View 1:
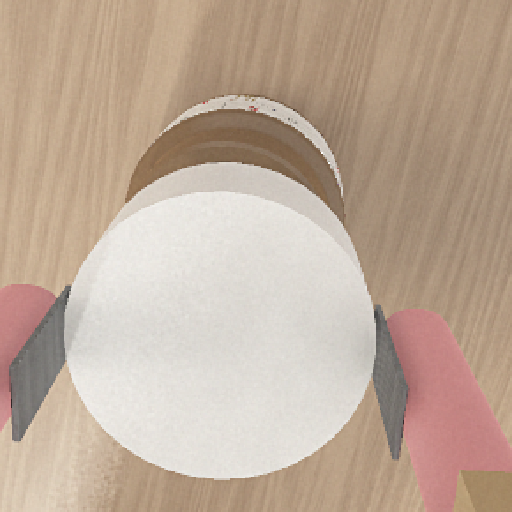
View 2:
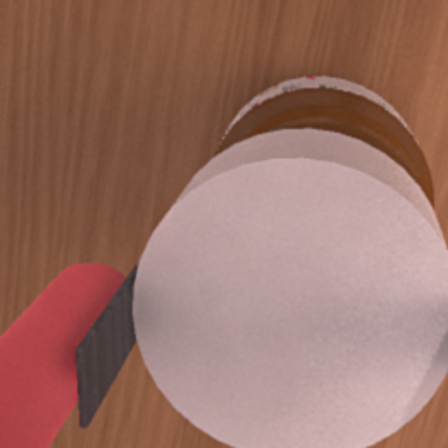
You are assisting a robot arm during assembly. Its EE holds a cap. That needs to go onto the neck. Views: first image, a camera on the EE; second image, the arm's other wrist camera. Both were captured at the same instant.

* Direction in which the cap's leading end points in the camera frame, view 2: [-0.07, -0.37, 0.93]
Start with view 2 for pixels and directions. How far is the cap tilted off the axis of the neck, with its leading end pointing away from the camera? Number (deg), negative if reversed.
-1
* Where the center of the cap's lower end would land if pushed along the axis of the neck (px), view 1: [241, 249]
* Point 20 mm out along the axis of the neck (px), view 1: [219, 274]
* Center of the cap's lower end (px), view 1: [229, 296]
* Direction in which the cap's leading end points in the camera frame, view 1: [-0.07, -0.37, 0.93]
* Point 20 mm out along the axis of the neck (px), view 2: [323, 253]
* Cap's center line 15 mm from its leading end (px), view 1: [225, 321]
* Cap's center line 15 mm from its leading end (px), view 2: [302, 295]
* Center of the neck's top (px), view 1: [227, 247]
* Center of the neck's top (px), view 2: [322, 228]
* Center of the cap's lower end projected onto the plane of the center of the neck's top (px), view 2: [307, 226]
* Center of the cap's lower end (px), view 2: [306, 269]
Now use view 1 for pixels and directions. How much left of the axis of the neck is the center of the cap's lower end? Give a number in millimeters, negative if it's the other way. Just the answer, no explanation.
-3.5
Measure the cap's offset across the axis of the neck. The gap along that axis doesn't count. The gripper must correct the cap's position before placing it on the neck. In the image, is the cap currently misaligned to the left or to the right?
To the right
